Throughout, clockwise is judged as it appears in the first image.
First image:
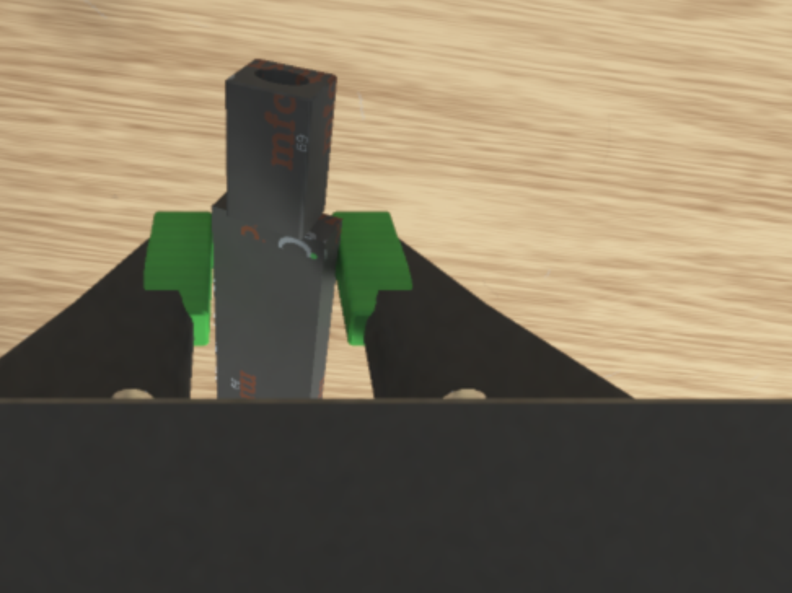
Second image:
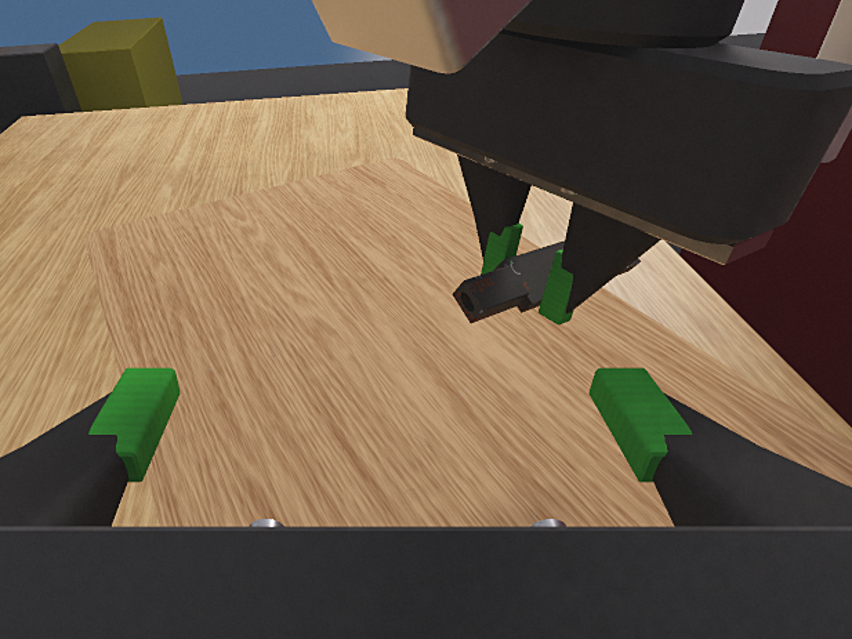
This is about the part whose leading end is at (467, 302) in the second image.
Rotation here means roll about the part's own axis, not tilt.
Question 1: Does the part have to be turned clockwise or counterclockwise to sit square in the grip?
Counterclockwise
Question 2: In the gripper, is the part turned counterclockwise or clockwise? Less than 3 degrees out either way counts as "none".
Clockwise
